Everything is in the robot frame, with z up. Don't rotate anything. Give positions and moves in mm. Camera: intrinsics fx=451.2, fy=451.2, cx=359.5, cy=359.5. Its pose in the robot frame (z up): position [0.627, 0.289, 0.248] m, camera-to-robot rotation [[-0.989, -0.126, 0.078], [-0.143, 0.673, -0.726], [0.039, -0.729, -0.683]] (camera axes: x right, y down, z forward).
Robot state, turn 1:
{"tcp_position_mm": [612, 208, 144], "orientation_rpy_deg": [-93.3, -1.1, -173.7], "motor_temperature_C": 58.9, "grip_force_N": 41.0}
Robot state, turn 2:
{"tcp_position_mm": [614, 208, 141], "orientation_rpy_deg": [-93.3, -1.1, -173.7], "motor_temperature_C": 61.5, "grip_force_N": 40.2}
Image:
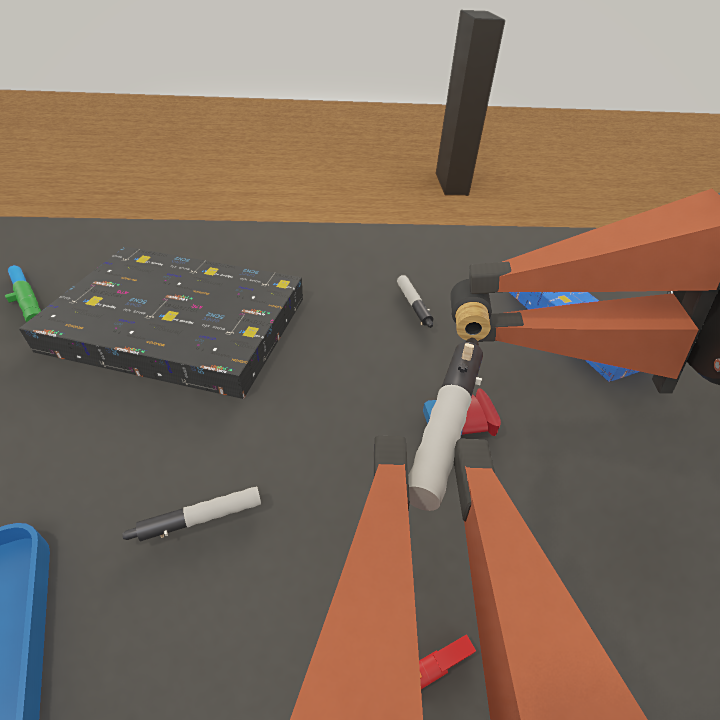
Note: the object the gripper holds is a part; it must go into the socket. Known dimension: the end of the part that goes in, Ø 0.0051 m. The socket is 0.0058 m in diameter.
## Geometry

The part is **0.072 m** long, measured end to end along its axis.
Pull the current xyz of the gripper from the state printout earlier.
[614, 208, 141]
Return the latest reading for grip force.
40.2 N
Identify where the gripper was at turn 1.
[612, 208, 144]
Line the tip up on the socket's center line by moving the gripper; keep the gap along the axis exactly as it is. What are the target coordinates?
[614, 208, 144]
